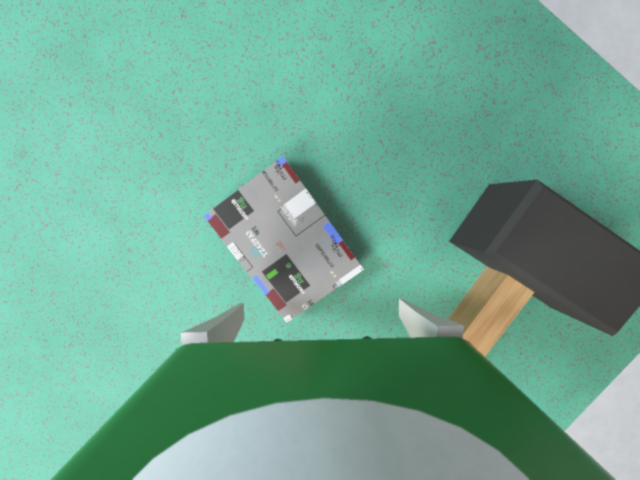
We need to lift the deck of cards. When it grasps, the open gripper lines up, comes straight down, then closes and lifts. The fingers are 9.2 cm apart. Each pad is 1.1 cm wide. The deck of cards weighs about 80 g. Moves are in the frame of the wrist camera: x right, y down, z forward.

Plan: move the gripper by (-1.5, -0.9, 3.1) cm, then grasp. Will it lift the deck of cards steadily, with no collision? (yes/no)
no
